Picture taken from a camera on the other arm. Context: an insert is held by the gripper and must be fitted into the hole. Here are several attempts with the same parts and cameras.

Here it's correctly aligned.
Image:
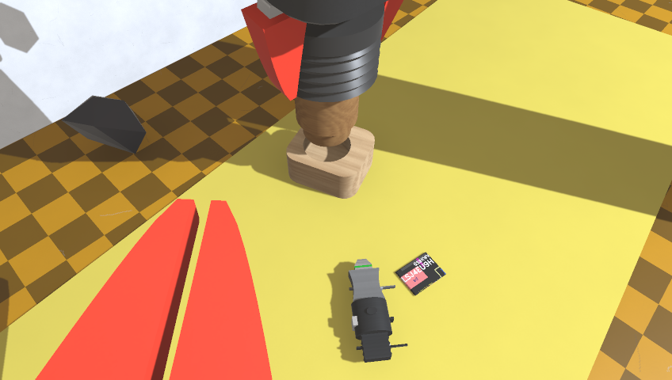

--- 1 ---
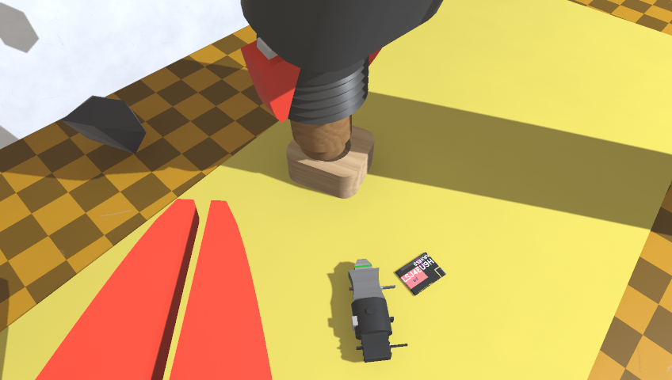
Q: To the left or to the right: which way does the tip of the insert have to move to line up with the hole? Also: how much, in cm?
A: 0.25 cm right

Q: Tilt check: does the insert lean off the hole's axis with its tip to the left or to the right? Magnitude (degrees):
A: 3° right

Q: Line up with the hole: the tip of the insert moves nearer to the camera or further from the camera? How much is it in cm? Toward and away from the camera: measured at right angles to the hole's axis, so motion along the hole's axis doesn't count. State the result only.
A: 0.09 cm further

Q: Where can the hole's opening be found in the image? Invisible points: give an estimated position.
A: [327, 144]

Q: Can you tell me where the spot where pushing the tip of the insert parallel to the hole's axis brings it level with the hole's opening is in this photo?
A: [323, 145]

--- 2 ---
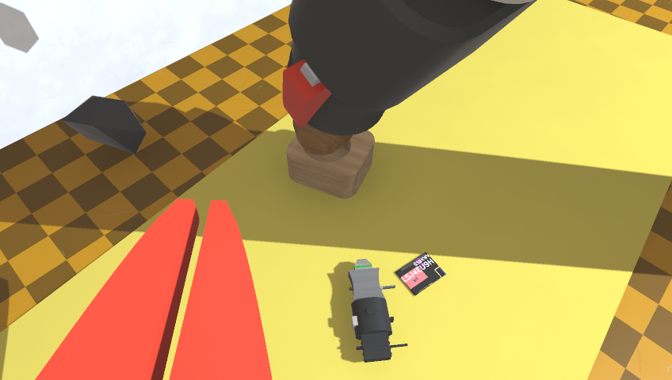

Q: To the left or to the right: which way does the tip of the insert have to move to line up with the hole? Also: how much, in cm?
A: 0.51 cm right

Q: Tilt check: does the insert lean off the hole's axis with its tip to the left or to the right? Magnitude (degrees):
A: 12° left

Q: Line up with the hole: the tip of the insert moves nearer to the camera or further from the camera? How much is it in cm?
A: 0.27 cm further

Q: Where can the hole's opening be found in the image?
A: [327, 144]

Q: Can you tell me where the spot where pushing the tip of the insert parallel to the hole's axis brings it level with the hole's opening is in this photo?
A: [319, 147]

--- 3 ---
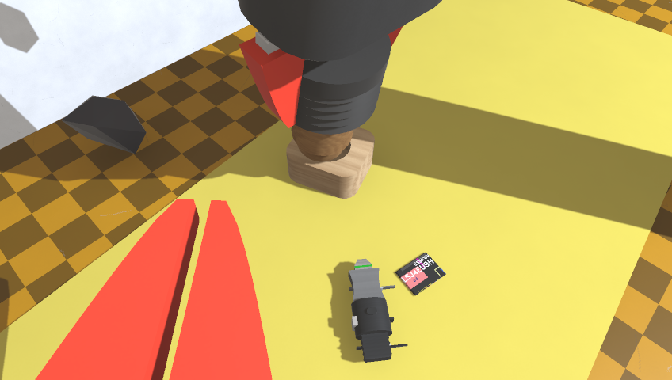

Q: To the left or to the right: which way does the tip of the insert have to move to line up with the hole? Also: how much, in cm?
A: 0.42 cm right

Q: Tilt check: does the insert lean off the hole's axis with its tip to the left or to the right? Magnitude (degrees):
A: 5° left

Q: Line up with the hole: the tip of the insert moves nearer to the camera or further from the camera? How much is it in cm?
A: 0.42 cm further

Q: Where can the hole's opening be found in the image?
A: [327, 144]

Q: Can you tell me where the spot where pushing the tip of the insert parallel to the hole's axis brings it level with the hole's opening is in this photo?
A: [320, 148]

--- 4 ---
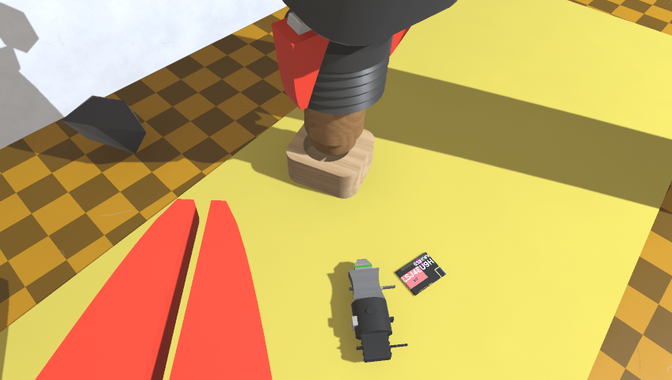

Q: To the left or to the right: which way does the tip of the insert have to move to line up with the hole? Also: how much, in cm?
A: 0.42 cm left

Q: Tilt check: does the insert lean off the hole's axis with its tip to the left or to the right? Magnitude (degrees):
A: 2° left

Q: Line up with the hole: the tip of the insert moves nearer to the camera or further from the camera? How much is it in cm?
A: 0.34 cm nearer

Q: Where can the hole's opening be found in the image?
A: [327, 144]

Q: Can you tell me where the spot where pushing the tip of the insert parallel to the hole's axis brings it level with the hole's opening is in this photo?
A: [333, 140]

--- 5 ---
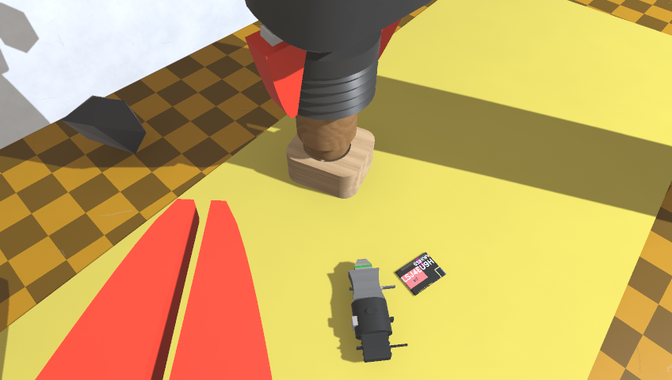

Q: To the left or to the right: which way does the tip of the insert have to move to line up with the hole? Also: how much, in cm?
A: 0.02 cm right

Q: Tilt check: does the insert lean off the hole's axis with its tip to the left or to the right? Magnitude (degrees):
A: 0°

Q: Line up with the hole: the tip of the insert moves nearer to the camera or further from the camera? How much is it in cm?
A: 0.02 cm nearer

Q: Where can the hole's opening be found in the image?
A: [327, 144]

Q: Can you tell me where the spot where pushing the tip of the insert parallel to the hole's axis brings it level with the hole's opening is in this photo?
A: [326, 144]

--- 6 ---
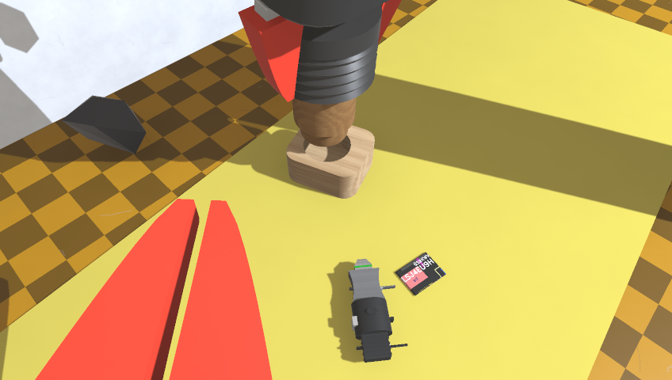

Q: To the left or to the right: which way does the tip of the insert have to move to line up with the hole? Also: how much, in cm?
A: 0.18 cm right

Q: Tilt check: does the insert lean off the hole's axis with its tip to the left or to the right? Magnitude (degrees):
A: 0°

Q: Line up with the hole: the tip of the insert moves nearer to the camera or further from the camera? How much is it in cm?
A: 0.17 cm nearer

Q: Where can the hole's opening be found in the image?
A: [327, 144]

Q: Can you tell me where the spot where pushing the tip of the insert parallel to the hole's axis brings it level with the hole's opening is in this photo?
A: [324, 142]

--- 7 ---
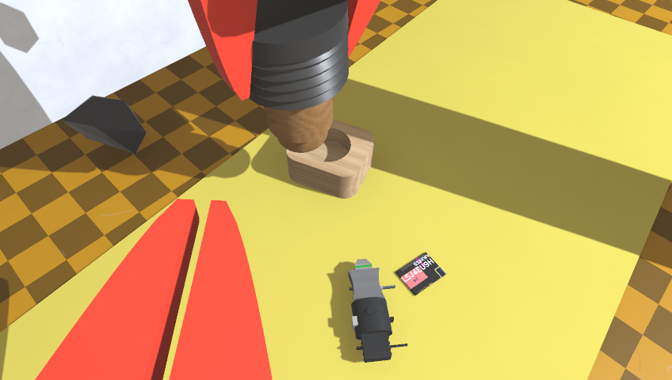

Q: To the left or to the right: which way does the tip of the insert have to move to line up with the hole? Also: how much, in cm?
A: 1.55 cm right

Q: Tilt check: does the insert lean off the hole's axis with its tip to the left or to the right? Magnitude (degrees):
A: 3° right

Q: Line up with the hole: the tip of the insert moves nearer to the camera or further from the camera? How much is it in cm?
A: 1.27 cm further

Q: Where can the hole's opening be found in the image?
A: [327, 144]

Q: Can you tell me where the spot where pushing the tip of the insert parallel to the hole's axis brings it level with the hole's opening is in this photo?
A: [304, 158]
